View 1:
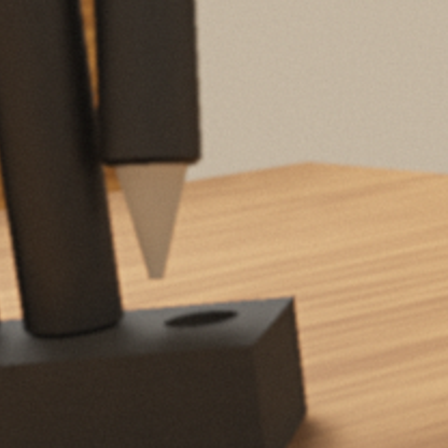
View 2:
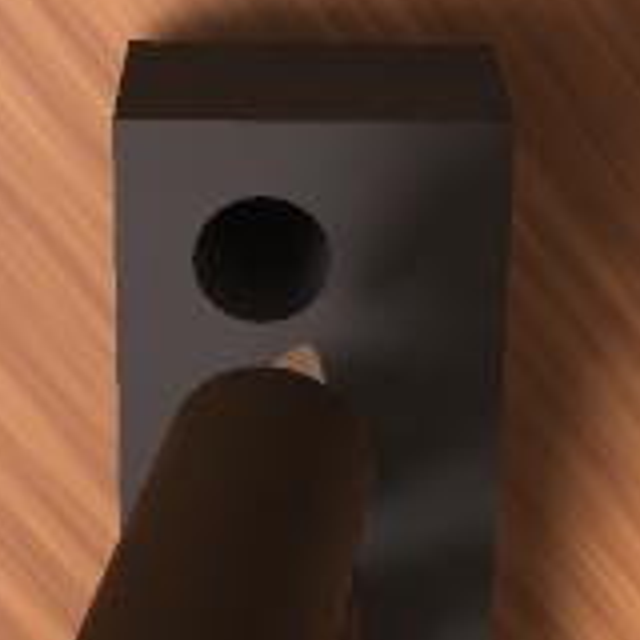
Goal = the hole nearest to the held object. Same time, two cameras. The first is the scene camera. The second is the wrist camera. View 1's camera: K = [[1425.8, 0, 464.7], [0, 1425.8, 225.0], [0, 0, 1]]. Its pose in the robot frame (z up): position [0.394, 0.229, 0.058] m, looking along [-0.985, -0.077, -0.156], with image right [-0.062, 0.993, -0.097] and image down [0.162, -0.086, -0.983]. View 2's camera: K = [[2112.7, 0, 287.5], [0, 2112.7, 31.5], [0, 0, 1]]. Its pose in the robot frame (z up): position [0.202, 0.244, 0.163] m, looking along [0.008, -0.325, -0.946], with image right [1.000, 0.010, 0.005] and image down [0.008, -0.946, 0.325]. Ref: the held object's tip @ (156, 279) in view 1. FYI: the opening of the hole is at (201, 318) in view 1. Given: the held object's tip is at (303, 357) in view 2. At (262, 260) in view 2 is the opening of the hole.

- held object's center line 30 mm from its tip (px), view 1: (147, 62)
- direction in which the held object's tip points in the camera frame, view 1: [0.04, 1.00, 0.01]
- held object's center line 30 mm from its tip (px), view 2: (234, 568)
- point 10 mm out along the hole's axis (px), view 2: (261, 320)
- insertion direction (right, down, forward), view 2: [-0.01, -0.32, 0.95]
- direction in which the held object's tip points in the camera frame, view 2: [0.15, -0.28, 0.95]
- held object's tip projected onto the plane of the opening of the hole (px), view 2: (302, 316)
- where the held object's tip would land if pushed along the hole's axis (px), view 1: (162, 326)

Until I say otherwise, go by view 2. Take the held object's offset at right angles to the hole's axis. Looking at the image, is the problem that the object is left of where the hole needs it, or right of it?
It's right of it.

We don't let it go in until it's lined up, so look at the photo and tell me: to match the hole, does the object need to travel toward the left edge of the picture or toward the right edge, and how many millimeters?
Toward the left edge, 3.1 mm

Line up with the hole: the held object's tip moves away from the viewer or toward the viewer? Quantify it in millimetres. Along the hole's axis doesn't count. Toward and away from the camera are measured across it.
toward, 4.7 mm

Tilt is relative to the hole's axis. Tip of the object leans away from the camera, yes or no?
Yes

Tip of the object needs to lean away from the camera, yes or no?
No

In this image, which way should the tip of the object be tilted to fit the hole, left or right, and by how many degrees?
Left, 9 degrees

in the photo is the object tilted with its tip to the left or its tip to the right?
right

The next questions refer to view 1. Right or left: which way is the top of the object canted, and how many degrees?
Right, 5 degrees
